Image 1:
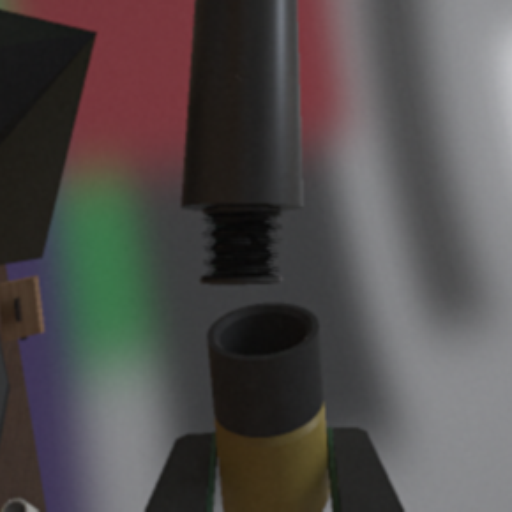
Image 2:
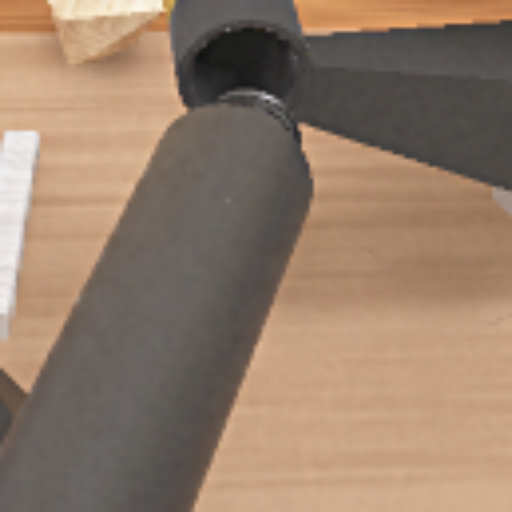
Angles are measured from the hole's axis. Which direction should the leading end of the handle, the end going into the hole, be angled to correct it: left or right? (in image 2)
left

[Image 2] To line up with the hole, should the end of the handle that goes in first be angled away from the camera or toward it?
toward

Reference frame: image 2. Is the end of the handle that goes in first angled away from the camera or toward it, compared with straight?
away

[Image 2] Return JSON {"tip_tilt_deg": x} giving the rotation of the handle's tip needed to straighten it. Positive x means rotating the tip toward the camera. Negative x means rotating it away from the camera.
{"tip_tilt_deg": 14.8}

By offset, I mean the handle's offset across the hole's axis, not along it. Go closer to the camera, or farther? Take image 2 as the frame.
Closer.

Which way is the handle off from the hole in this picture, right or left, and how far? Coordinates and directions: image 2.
Left, 0.8 mm
